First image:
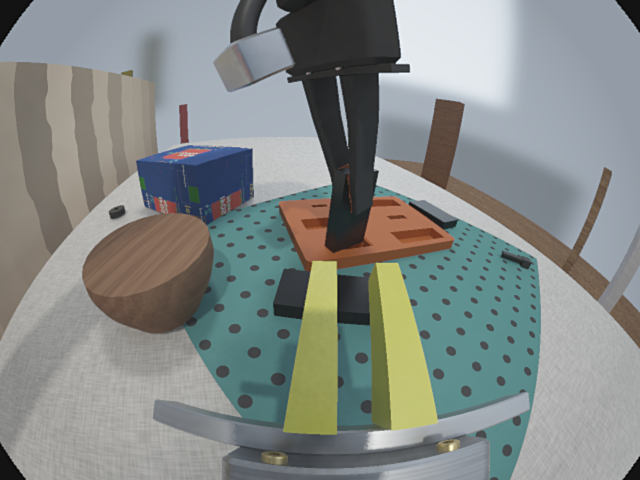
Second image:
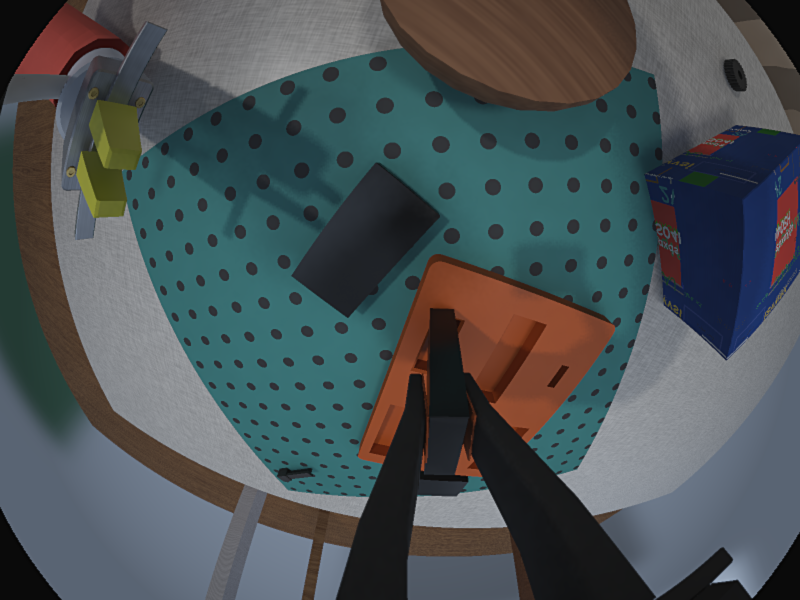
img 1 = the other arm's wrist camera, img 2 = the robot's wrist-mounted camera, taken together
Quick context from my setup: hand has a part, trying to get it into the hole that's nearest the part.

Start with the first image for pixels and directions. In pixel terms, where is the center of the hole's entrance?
(350, 243)

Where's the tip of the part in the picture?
(344, 244)

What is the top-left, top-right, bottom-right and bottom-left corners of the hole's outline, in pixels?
(328, 241), (364, 237), (371, 245), (333, 249)

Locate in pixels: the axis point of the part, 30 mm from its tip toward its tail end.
(349, 218)

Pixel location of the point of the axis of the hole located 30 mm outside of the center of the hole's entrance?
(354, 217)

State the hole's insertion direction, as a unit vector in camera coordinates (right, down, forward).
[-0.09, 0.84, 0.53]

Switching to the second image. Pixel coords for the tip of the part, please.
(439, 338)

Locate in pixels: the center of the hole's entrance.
(436, 347)

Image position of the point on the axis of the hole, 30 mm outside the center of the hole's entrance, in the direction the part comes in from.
(439, 380)

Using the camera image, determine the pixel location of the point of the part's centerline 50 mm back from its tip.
(442, 399)

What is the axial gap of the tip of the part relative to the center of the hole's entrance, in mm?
0.7 mm

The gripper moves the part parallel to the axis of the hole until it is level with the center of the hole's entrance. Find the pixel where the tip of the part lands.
(439, 338)

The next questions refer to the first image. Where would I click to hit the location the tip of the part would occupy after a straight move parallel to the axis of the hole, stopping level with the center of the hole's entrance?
(344, 244)

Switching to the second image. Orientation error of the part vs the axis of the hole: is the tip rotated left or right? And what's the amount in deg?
Right, 2.5 degrees

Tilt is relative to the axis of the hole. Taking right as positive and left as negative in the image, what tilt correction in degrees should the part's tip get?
-2.5°

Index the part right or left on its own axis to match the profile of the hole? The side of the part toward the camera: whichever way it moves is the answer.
Right

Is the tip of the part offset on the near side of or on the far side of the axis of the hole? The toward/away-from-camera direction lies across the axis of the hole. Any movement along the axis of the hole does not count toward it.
Near side

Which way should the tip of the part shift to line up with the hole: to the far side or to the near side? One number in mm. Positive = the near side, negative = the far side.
-6.5

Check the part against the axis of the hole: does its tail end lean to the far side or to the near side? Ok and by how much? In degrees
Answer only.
Near side, 1.0 degrees
